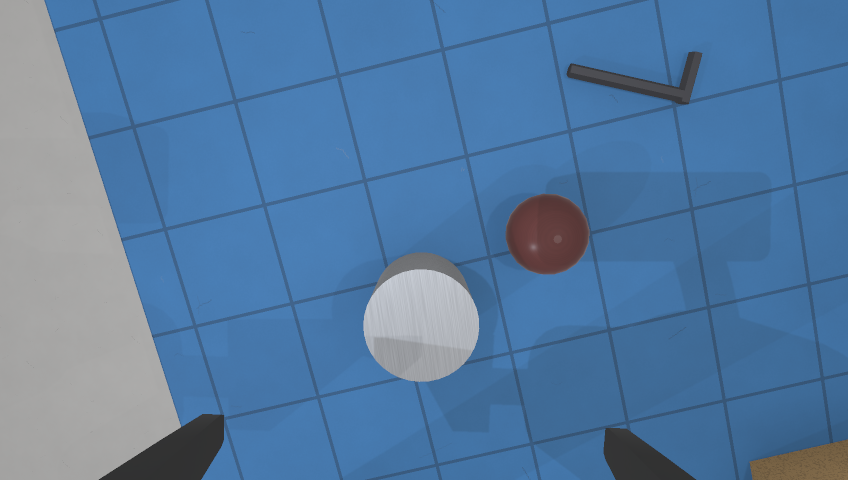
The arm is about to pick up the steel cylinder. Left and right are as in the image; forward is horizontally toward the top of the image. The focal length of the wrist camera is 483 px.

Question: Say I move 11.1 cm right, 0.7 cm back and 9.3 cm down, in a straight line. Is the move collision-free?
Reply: Yes.

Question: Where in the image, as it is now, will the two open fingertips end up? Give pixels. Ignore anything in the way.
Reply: (572, 331) and (780, 339)
